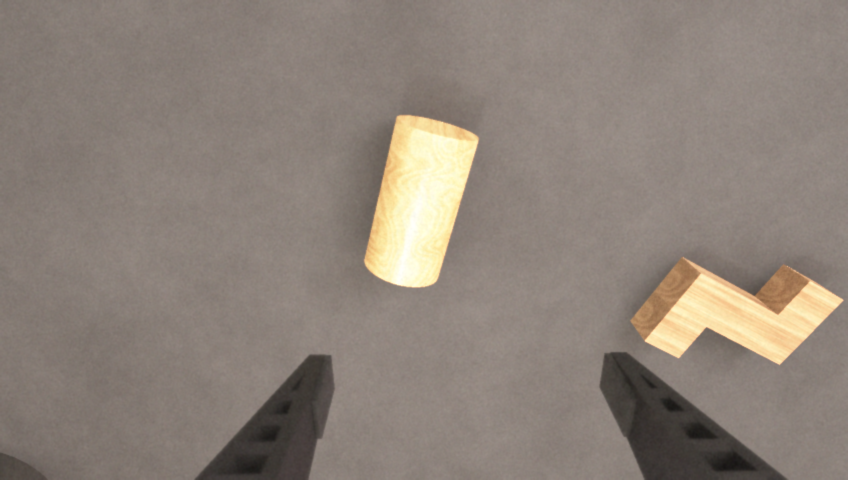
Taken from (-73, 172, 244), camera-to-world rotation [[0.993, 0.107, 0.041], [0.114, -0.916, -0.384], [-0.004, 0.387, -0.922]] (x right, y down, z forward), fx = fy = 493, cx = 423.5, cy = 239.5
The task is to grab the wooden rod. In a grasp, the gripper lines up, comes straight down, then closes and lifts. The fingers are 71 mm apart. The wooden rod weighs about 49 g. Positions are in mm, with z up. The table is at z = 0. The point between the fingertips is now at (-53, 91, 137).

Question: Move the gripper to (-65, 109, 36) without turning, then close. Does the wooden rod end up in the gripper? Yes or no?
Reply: No
